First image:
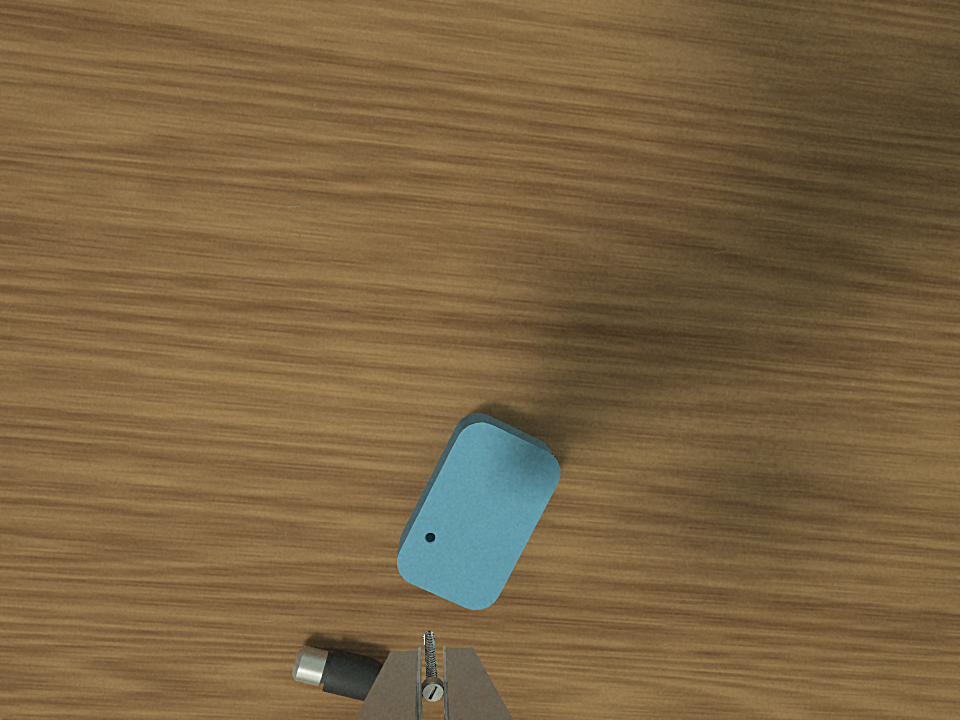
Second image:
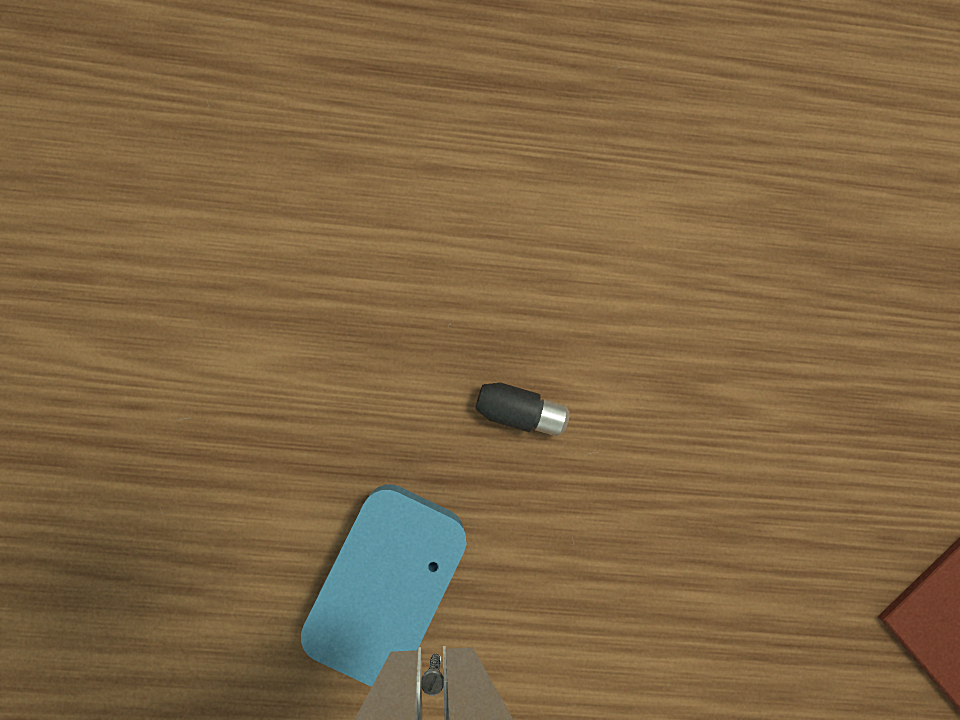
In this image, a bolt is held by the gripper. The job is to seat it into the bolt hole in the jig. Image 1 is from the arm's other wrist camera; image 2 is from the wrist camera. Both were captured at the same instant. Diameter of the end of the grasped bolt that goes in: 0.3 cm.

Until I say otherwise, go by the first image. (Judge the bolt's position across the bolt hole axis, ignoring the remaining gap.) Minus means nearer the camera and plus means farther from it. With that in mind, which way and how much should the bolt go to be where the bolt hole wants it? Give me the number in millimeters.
+5.3 mm
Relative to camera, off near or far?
Near
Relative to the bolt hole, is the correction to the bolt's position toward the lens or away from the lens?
Away from the lens
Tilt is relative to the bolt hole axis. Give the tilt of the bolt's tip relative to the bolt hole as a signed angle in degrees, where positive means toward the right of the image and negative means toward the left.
-2.6°
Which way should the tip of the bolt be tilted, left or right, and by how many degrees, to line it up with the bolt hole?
Right, 2.6 degrees
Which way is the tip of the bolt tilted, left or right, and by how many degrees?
Left, 2.6 degrees
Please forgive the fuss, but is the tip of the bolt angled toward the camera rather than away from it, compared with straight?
Yes
